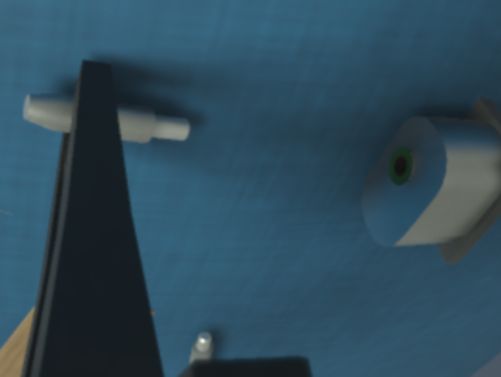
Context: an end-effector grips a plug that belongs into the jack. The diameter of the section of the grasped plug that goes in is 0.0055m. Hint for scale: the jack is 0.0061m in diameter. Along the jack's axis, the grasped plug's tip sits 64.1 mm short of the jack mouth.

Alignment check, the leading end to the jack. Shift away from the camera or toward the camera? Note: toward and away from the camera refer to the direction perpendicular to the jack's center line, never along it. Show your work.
Leading end at (186, 129), jack at (400, 166)
Gap along the axis ≈ 64.1 mm
Pushed straight in, it lands at (388, 148)
Its miss has a component of 13.8 px away from the camera
Scale that way ≈ 2.09 px/mm
Offset = 13.8 / 2.09 = 6.6 mm
=> Toward
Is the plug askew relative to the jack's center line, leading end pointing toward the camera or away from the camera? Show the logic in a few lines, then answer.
If it were straight, the plug would be seen about 72° from end-on
It's seen about 62° from end-on
Its rear end leans 72 - 62 = 10° toward the camera, so its leading end points away from the camera
=> Away
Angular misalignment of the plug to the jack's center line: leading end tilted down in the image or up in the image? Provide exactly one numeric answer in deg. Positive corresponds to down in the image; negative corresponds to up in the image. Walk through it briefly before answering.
Leading end at (186, 129)
30 mm back along its center line: (73, 114)
If it were straight, that would be at (69, 111)
The difference has a component of 2.1 px down in the image
At about 4.15 px/mm, that's 2.1 / 4.15 = 0.5 mm
Its rear end leans asin(0.5 / 30) = 1° that way, so its leading end points up in the image
=> -1
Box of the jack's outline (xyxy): [394, 155, 407, 176]
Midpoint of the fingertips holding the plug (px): (85, 98)
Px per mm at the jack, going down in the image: 3.5
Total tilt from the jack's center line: 11 degrees
